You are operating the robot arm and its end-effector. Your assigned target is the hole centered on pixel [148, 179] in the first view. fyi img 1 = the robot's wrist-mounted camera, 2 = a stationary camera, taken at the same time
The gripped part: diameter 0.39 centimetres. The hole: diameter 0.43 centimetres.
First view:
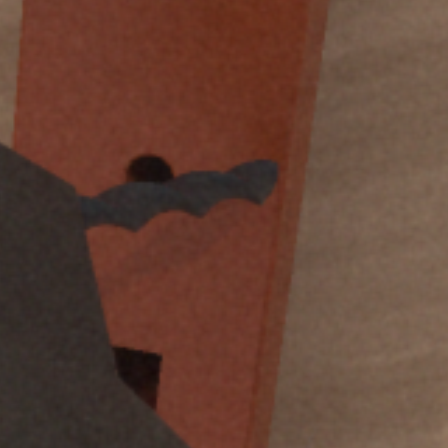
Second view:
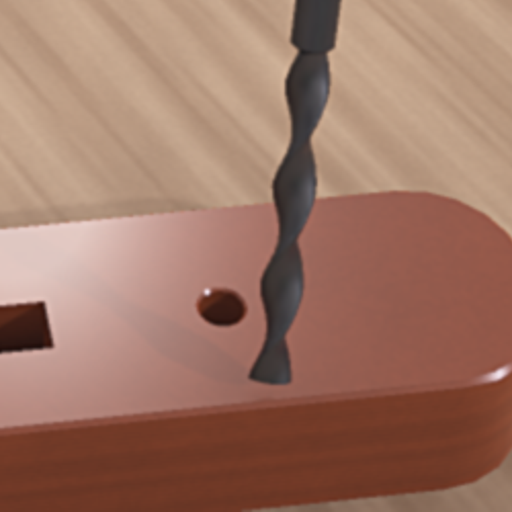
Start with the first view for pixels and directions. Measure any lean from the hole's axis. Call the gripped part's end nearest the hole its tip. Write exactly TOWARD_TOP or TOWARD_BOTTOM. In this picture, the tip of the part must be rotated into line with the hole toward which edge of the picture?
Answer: TOWARD_TOP
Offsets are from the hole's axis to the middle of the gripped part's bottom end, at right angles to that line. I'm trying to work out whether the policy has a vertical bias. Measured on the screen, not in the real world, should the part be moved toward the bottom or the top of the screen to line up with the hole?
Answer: Bottom
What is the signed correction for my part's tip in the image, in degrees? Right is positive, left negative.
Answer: -20°
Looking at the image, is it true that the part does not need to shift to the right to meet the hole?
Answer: Yes
